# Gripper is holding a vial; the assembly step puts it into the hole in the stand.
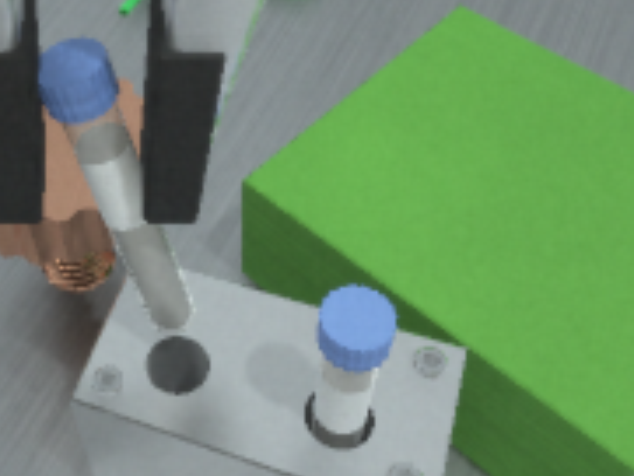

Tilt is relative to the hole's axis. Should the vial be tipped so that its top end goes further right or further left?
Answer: right

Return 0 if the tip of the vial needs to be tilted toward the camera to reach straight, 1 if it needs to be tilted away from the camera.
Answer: 1

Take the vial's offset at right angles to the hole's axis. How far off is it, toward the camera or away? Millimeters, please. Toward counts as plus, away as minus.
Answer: -6 mm

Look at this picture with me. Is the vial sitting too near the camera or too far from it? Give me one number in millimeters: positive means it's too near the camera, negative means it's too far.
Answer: -6 mm
